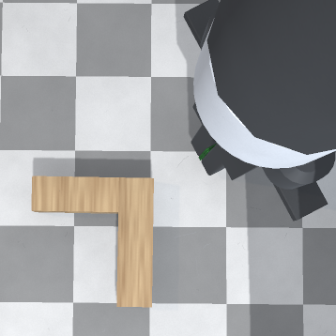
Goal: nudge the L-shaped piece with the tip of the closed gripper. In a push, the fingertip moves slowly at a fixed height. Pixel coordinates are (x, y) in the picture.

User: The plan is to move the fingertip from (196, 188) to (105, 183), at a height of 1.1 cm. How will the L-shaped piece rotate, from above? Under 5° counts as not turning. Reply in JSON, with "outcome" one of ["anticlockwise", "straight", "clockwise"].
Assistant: {"outcome": "anticlockwise"}
